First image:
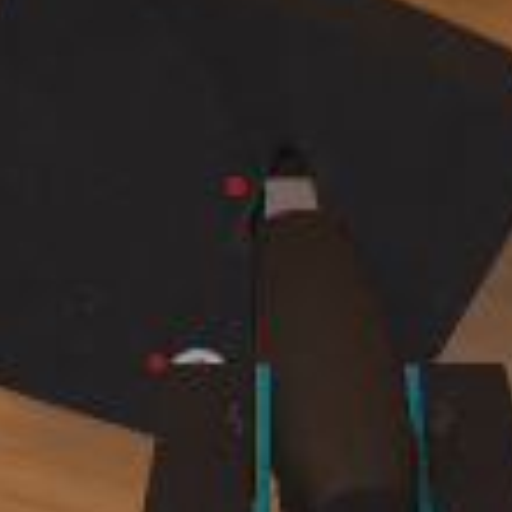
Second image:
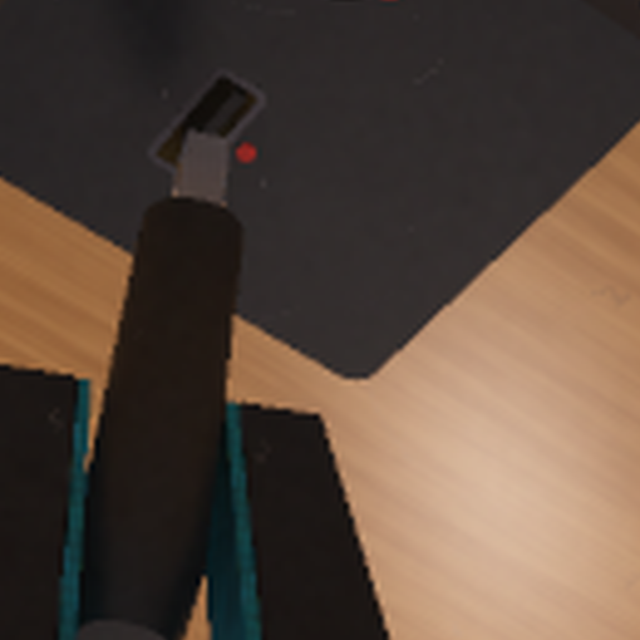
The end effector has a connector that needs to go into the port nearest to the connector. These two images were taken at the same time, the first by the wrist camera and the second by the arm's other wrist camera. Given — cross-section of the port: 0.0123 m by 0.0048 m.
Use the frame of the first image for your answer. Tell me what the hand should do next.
Swing the connector's back end 3° left and 3° away from the camera, pivoting on its tip. Twist it 24° clockwise, as seen from its back end. Shift the connector 0.7 mm away from the camera. Then guide it straight in.
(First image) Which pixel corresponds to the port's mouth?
[281, 202]
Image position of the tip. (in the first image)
[288, 233]
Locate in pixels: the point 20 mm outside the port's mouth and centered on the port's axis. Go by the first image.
[291, 296]
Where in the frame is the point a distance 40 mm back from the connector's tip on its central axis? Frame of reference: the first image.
[338, 447]
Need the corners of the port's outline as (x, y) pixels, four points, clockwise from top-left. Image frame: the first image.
[283, 144], [325, 160], [278, 257], [238, 242]
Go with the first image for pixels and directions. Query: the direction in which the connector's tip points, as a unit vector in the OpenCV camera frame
[-0.09, -0.55, 0.83]
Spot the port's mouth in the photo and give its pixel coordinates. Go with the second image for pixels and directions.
[206, 126]
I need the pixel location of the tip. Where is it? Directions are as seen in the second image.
[198, 180]
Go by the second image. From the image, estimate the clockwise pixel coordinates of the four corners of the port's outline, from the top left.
[221, 74], [259, 98], [191, 176], [154, 154]
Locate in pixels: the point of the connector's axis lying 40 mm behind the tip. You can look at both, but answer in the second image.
[143, 508]
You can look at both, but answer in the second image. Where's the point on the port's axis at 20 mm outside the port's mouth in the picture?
[197, 246]
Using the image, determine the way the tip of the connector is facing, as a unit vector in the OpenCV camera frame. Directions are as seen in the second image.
[0.13, -0.52, 0.85]
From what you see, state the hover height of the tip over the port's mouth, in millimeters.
8.6 mm
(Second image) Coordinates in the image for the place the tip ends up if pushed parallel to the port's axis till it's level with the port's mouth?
[202, 131]
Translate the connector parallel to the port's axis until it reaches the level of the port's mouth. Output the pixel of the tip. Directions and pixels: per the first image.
[284, 196]
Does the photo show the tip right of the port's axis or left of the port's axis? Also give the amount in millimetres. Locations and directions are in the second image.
left, 0.4 mm
